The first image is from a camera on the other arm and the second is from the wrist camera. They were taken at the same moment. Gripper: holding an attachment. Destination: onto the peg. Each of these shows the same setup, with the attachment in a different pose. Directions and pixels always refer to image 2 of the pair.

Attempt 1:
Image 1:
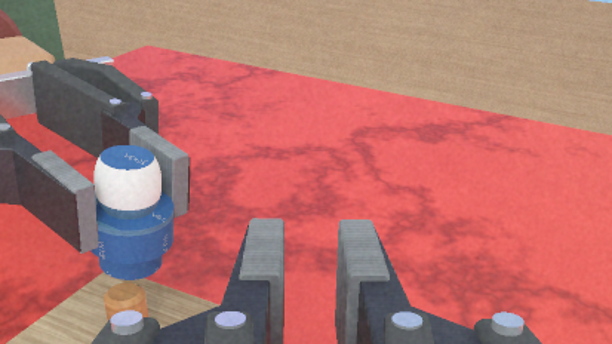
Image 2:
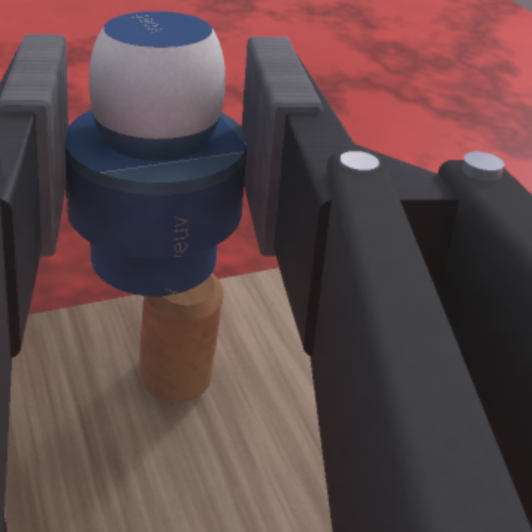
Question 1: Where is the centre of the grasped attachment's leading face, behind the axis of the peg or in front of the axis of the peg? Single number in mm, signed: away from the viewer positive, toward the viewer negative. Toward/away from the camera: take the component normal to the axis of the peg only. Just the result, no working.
-3.8
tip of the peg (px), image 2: (184, 282)
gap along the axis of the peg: 9.5 mm

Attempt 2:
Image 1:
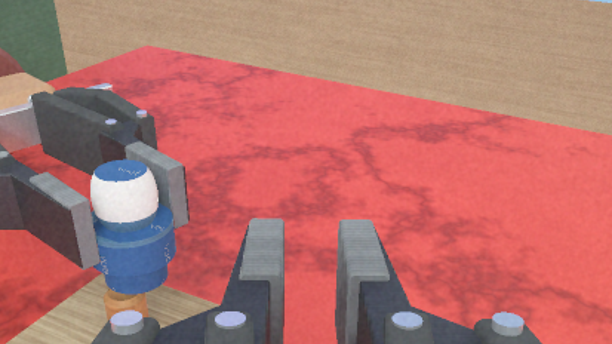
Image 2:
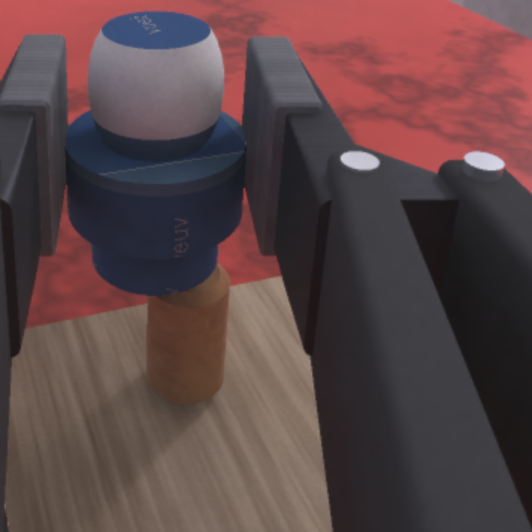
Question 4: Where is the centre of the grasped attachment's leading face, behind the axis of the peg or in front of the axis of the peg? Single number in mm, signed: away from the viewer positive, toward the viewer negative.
-0.3
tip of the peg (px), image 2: (188, 271)
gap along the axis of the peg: 3.8 mm

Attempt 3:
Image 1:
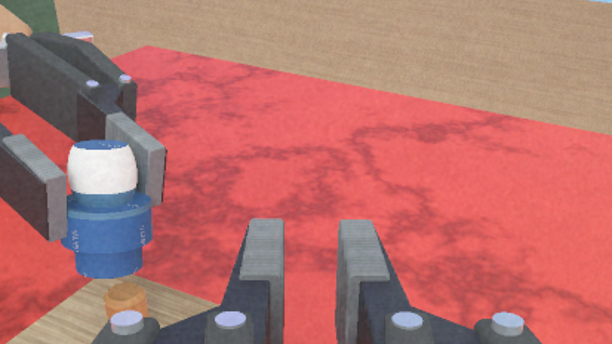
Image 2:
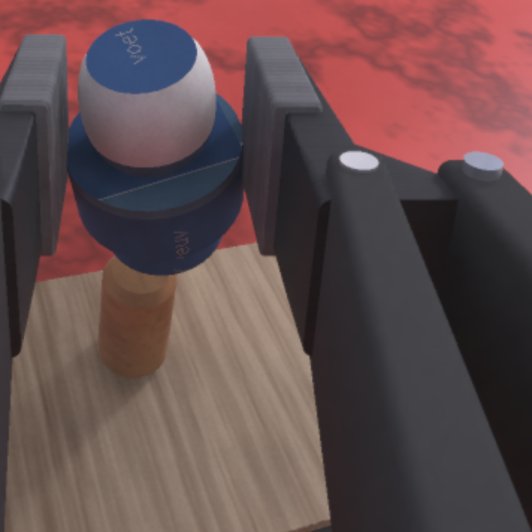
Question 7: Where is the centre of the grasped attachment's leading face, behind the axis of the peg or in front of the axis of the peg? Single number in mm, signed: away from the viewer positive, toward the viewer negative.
0.5
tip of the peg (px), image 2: (140, 271)
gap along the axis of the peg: 13.7 mm

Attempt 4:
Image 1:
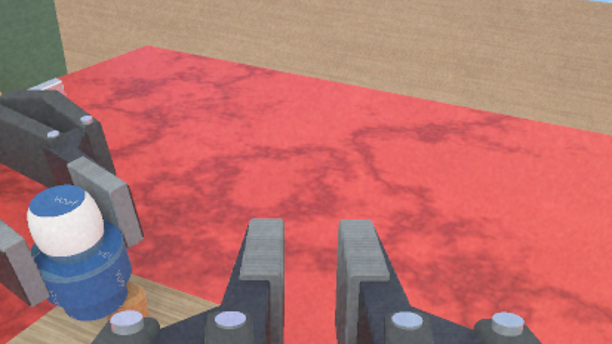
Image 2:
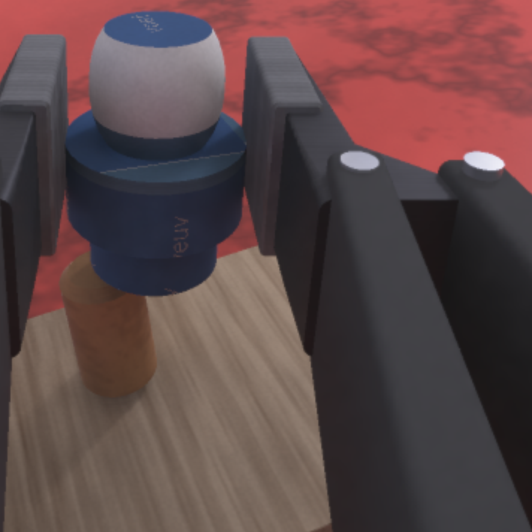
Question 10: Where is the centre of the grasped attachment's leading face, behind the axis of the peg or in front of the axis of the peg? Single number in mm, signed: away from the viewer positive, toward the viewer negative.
-2.7
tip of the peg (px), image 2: (98, 267)
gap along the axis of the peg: 2.0 mm
